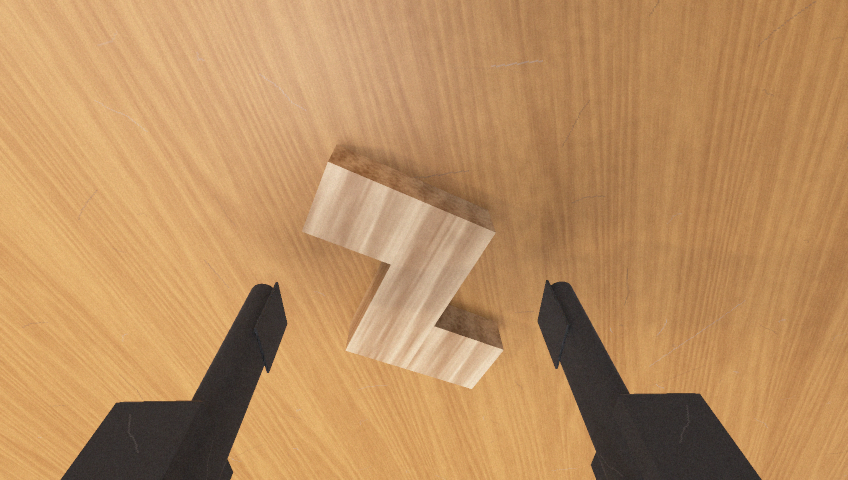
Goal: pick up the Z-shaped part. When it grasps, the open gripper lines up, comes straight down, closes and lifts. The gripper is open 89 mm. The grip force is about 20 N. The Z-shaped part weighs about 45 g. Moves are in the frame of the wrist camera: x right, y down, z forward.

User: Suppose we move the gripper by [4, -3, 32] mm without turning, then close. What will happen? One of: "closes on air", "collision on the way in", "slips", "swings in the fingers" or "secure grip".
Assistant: secure grip

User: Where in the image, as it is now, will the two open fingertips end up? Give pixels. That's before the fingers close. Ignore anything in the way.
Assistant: [320, 285] and [529, 283]

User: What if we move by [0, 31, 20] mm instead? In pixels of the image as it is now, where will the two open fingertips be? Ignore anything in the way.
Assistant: [300, 374] and [526, 371]

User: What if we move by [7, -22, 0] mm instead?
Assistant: [304, 240] and [562, 238]

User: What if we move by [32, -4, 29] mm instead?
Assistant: [384, 282] and [597, 280]

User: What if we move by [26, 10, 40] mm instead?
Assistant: [374, 312] and [574, 310]
